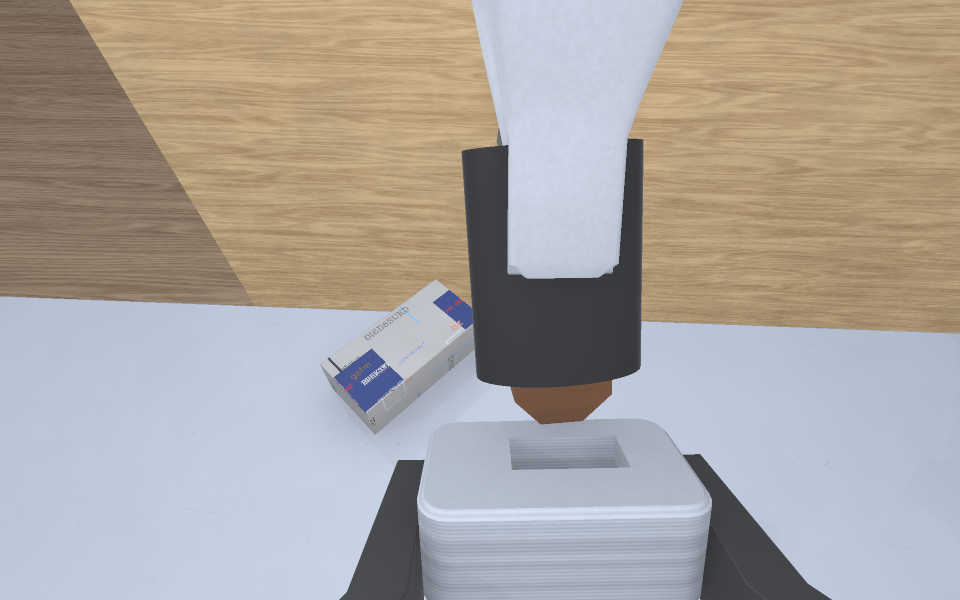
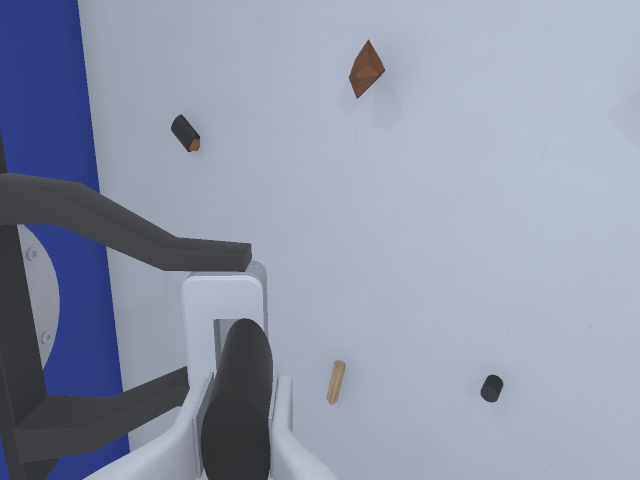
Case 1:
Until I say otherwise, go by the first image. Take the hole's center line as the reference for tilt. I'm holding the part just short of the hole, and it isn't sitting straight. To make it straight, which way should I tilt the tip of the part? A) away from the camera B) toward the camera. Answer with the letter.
A
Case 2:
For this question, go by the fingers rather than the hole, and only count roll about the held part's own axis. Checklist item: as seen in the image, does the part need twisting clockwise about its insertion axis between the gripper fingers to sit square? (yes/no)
Yes
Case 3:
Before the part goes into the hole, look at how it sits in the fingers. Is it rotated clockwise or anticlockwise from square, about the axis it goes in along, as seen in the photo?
It's rotated anticlockwise from square.
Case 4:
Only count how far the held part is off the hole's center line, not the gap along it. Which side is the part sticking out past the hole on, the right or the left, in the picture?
left
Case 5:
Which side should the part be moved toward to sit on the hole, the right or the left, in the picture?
right
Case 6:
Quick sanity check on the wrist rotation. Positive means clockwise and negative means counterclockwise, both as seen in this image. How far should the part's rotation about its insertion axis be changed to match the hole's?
4°
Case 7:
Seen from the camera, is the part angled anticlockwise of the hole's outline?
Yes
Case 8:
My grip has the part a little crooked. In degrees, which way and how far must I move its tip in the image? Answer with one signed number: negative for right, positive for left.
3°
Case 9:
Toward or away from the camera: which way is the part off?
Away from the camera
